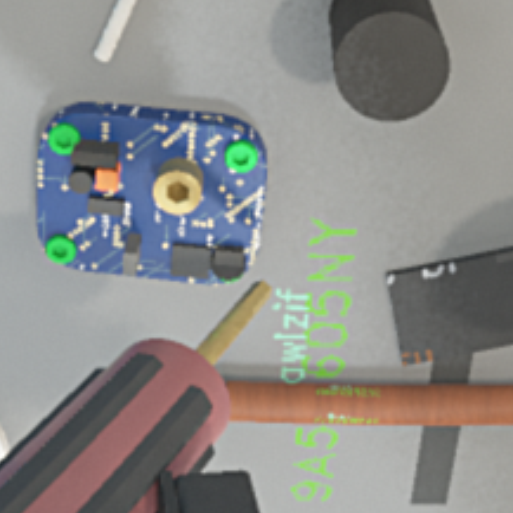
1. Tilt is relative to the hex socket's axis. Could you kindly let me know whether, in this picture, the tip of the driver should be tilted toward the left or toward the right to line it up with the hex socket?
The tip should be tilted toward the left.
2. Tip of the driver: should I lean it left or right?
Left.
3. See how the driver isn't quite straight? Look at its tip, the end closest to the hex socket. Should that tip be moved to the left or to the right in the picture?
Left
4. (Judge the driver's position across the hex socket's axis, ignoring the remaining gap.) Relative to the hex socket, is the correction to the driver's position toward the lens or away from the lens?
Toward the lens
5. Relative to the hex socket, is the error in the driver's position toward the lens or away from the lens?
Away from the lens
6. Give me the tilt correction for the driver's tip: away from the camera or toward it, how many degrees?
Toward the camera, 2°
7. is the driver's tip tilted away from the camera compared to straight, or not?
yes
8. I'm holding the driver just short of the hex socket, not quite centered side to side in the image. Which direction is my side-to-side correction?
Leftward.
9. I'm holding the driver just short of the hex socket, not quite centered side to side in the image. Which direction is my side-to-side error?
Rightward.
